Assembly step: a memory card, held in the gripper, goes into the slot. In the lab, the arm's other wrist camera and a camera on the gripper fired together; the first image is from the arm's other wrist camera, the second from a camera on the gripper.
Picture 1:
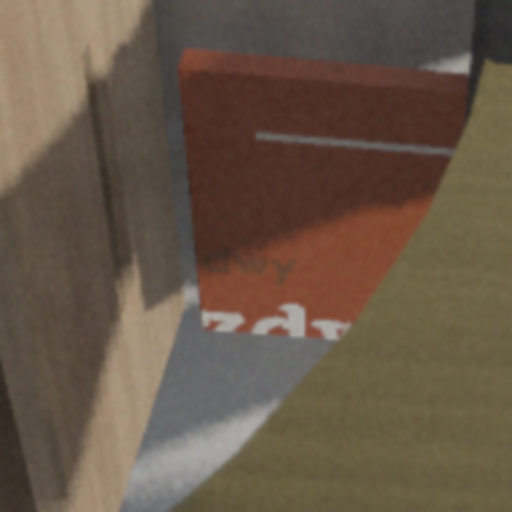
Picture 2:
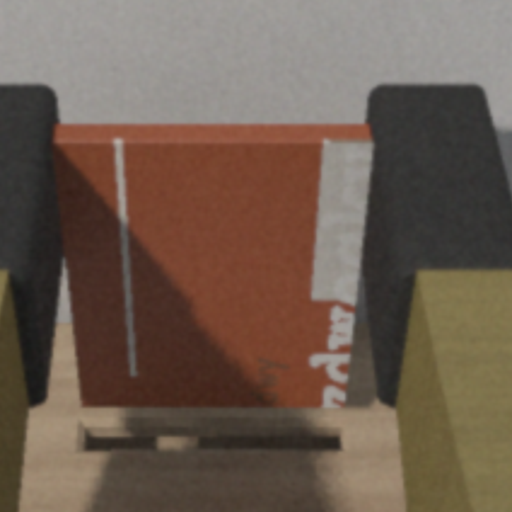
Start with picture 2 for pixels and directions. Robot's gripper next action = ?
It's lined up and straight, so slide it straight in.

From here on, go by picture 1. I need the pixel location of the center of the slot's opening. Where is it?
[113, 192]

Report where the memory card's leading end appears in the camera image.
[192, 199]

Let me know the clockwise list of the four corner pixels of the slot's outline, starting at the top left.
[97, 34], [135, 302], [126, 328], [86, 58]

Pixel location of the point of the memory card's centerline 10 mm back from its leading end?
[338, 211]

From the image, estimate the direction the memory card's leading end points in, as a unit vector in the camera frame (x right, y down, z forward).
[-0.99, -0.08, -0.07]

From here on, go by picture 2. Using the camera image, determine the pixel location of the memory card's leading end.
[212, 399]

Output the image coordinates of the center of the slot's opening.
[213, 434]

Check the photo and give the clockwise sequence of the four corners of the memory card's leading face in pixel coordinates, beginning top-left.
[82, 390], [342, 390], [343, 408], [81, 408]

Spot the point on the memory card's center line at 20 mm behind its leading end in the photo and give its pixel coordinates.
[212, 245]

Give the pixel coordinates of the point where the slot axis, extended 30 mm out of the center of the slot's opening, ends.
[211, 211]

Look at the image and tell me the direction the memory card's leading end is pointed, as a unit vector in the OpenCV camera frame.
[0.00, 0.74, 0.67]

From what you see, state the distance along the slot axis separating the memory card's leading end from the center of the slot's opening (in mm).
5.4 mm

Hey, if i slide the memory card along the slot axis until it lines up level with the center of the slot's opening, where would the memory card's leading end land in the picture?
[212, 434]

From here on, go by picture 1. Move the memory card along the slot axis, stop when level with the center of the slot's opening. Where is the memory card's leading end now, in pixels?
[113, 191]
